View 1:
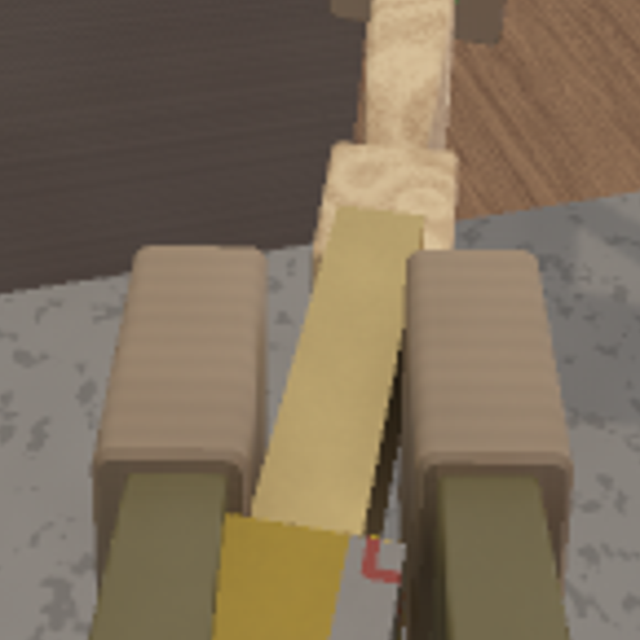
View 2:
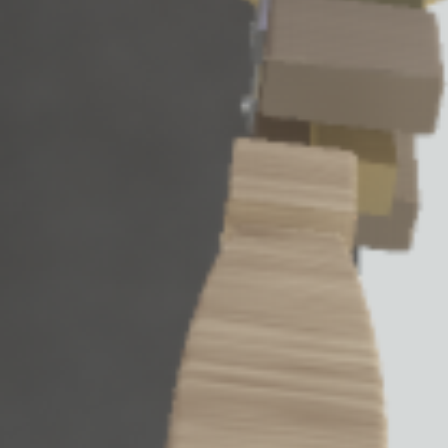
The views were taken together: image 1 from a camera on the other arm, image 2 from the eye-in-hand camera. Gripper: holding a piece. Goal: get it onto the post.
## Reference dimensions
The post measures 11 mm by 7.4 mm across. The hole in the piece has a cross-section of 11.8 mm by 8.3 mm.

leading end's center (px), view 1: [378, 331]
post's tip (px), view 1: [379, 263]
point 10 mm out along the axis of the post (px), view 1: [396, 190]
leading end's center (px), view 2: [289, 184]
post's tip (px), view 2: [353, 186]
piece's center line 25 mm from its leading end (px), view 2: [284, 292]
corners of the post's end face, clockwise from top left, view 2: [316, 156], [398, 166], [389, 216], [308, 206]
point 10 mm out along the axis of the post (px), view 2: [355, 221]
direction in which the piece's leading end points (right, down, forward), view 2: [0.03, -0.37, 0.93]
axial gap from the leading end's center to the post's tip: 1.4 mm
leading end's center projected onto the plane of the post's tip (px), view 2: [290, 179]
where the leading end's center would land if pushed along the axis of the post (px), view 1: [376, 343]
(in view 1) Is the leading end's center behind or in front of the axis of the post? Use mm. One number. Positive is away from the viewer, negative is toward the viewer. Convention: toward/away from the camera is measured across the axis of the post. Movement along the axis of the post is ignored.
8.4
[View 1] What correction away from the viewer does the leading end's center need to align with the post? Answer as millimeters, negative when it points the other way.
-8.4
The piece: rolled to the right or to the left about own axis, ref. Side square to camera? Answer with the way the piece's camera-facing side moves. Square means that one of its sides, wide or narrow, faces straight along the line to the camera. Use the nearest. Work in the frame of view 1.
left
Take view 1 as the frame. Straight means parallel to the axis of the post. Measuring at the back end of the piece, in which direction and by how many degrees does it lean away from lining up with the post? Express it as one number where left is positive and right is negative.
+4°
